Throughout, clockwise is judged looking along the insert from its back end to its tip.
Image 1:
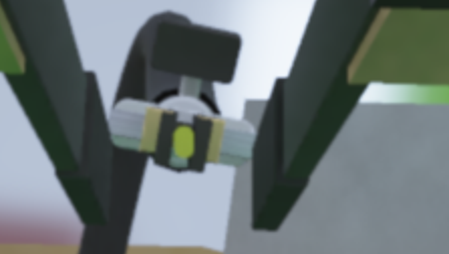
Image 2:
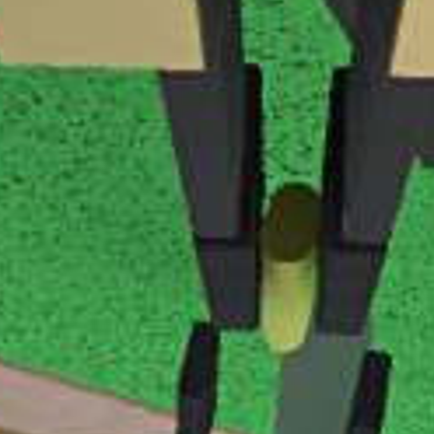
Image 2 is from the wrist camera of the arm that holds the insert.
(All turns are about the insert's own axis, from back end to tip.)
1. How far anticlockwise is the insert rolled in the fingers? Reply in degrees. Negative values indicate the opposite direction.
-12
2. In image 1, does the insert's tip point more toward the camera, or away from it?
Toward
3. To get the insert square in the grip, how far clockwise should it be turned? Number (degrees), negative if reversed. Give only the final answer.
-12
